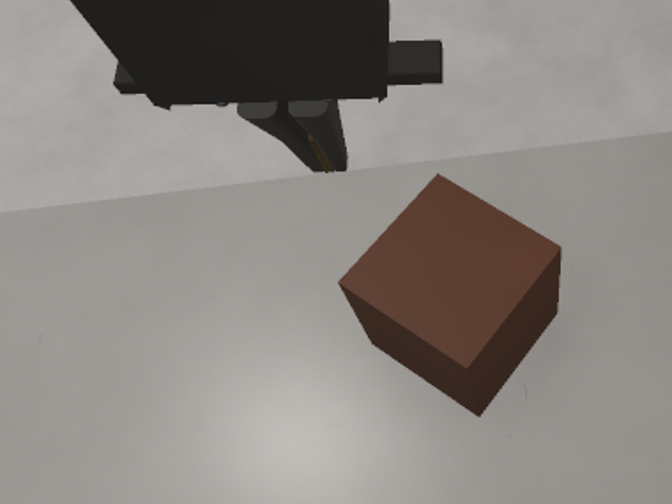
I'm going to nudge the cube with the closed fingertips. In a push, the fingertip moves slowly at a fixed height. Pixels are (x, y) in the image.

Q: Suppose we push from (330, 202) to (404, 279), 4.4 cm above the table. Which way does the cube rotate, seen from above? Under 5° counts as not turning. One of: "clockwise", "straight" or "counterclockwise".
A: counterclockwise
